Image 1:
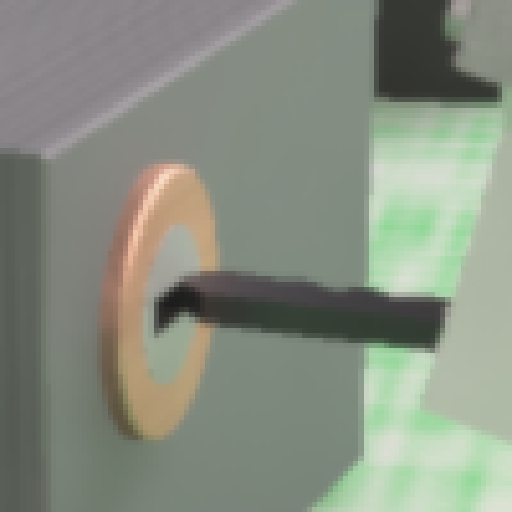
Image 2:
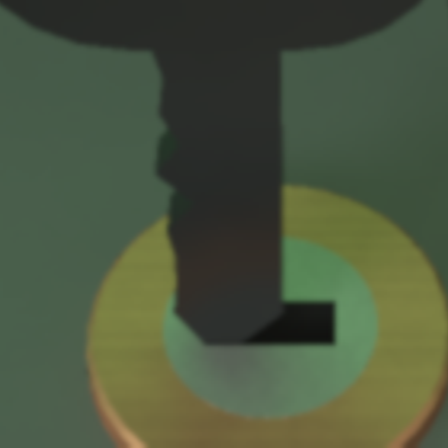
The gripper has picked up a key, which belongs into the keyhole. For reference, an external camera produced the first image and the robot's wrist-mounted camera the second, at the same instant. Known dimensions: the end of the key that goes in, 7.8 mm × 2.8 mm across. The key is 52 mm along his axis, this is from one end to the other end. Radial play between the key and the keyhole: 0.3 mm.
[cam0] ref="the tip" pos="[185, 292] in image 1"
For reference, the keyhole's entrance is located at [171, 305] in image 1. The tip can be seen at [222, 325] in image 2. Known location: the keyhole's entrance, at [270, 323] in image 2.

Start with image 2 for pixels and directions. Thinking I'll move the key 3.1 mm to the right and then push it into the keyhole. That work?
Yes. It's already straight, so go ahead.
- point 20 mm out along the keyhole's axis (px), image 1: [393, 331]
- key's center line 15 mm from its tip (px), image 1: [350, 312]
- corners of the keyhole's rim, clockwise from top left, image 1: [154, 299], [189, 272], [188, 310], [154, 337]
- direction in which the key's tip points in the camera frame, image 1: [-0.94, -0.16, 0.32]
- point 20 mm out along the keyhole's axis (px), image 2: [264, 101]
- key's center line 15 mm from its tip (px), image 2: [216, 162]
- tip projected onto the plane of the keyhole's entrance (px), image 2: [222, 326]
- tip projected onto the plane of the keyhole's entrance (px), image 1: [184, 291]
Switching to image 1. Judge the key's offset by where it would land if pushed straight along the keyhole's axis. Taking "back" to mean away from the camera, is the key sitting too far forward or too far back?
too far back
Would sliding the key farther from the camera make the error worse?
Yes
